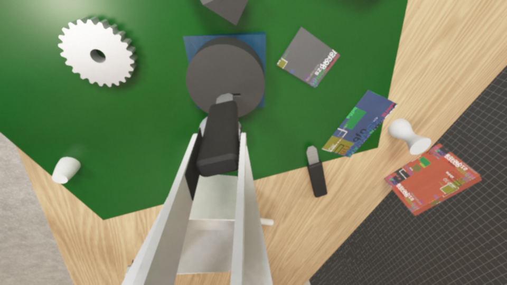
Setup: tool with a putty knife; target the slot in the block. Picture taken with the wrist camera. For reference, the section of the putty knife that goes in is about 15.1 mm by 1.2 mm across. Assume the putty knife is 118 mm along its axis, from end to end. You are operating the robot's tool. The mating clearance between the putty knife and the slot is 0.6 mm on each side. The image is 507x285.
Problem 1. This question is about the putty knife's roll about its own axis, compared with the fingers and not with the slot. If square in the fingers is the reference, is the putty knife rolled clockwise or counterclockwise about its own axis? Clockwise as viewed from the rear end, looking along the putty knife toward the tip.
Counterclockwise

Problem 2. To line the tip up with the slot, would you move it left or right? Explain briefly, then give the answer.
Tip at (225, 94), slot at (232, 95)
Gap along the axis ≈ 4.5 mm
Pushed straight in, it lands at (225, 92)
Its miss has a component of 7.0 px left
Scale that way ≈ 1.03 px/mm
Offset = 7.0 / 1.03 = 6.8 mm
Answer: Right

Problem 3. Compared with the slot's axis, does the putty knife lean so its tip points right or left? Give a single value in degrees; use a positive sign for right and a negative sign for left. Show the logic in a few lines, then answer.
Tip at (225, 94)
50 mm back along its center line: (223, 114)
If it were straight, that would be at (219, 123)
The difference has a component of 2.4 px right
At about 1.3 px/mm, that's 2.4 / 1.3 = 1.8 mm
Its rear end leans asin(1.8 / 50) = 2° that way, so its tip points left
Answer: -2

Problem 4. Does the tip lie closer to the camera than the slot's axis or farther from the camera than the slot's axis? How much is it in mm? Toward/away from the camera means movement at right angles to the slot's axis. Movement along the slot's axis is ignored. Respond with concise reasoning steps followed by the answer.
Tip at (225, 94), slot at (232, 95)
Gap along the axis ≈ 4.5 mm
Pushed straight in, it lands at (225, 92)
Its miss has a component of 1.5 px closer to the camera
Scale that way ≈ 0.92 px/mm
Offset = 1.5 / 0.92 = 1.6 mm
Answer: 1.6 mm closer

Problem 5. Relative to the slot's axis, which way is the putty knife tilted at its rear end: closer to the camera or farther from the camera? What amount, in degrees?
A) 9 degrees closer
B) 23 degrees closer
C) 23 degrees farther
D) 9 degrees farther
A

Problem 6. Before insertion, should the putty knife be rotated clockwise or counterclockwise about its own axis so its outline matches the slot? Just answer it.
Clockwise

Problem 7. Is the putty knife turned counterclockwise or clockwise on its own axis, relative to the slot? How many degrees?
11 degrees counterclockwise

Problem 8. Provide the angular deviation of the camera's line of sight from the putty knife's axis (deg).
18

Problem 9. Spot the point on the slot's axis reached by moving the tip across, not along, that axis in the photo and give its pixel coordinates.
(231, 97)
